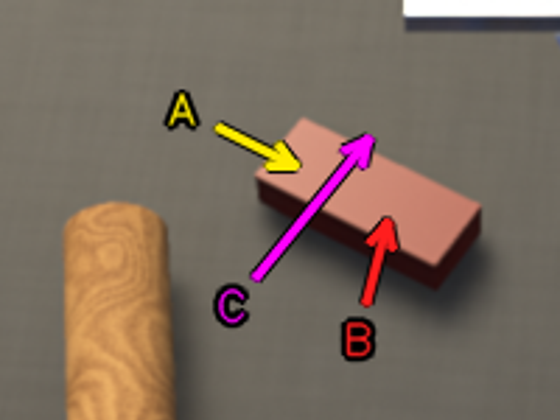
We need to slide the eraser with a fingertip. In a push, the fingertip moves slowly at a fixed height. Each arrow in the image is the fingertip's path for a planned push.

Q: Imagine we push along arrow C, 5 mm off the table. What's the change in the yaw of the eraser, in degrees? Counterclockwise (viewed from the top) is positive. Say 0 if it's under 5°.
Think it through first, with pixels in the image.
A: The push goes from [256, 277] to [367, 140].
In the image, it goes mostly up.
The center of mass is at [368, 203]. Projected to the push's height, it's at [369, 207].
The push's line passes left of the center of mass.
Pushing up, left of the center of mass, turns it clockwise.
Answer: -56
